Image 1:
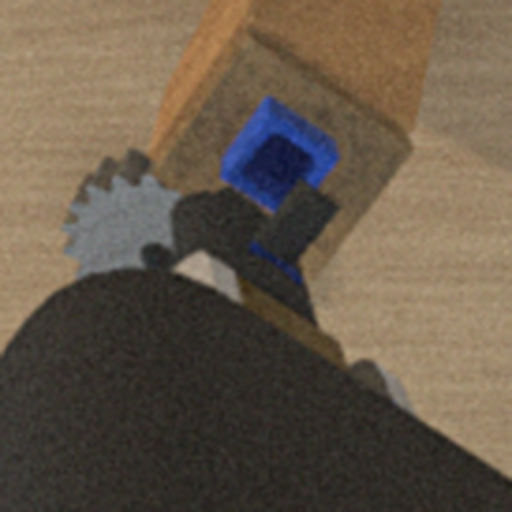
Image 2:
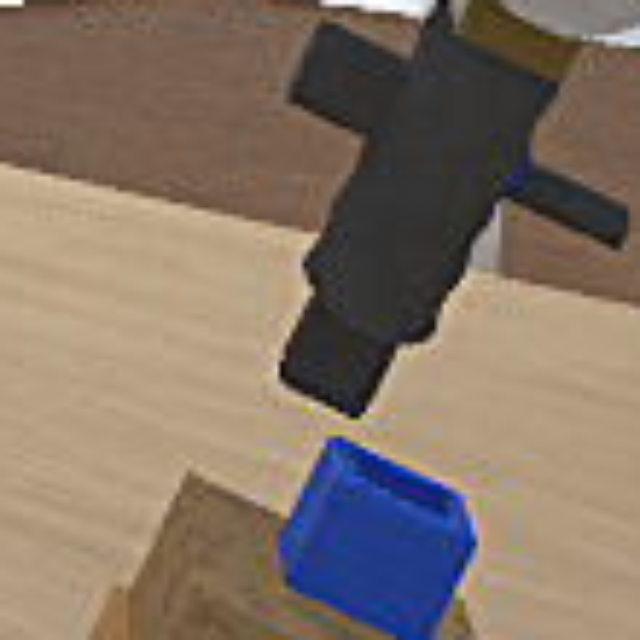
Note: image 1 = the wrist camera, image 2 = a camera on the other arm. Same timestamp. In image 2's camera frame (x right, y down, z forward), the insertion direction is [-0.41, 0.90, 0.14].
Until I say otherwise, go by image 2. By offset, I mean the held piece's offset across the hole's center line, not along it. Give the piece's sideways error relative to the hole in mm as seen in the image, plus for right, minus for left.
-8.8 mm

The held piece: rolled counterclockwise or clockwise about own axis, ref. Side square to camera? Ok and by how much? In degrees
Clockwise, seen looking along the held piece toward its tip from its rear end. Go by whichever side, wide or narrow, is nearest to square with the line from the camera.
Can't tell exactly from this view: probably between 17° clockwise and 12° counterclockwise. A closer look or another angle would help.

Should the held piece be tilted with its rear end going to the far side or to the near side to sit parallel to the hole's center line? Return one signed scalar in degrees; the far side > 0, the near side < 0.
7

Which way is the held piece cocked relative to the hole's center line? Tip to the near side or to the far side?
far side

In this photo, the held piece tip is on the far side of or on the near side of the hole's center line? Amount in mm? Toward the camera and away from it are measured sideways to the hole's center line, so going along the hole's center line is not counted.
0.9 mm to the far side

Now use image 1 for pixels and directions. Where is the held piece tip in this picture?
x=229, y=216

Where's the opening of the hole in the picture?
x=280, y=168

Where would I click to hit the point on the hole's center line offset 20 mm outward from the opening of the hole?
x=285, y=217

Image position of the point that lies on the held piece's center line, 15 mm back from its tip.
x=239, y=264

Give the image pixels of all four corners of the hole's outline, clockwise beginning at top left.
x=272, y=129, x=321, y=161, x=287, y=207, x=239, y=175

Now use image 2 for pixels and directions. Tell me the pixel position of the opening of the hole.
x=403, y=484

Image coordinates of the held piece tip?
x=320, y=387

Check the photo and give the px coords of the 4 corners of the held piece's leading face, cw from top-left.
x=280, y=351, x=364, y=391, x=362, y=424, x=276, y=383

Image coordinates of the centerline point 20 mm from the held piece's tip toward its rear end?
x=435, y=164

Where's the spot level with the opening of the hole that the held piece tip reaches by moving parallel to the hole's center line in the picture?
x=300, y=428

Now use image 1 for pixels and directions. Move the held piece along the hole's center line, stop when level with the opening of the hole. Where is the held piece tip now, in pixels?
x=229, y=207
